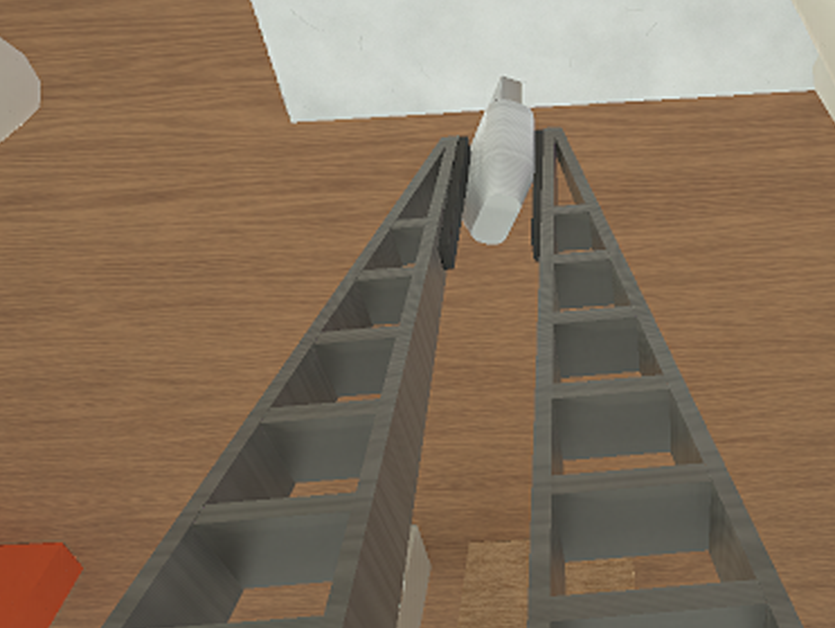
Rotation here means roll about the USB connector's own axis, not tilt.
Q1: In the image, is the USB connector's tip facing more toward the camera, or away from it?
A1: away

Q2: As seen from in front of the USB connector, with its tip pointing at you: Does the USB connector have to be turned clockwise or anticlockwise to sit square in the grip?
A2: clockwise

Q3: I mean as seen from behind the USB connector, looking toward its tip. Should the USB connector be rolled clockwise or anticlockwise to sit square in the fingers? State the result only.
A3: anticlockwise

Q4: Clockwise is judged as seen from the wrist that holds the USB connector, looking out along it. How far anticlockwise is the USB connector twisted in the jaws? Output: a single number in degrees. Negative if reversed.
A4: -28
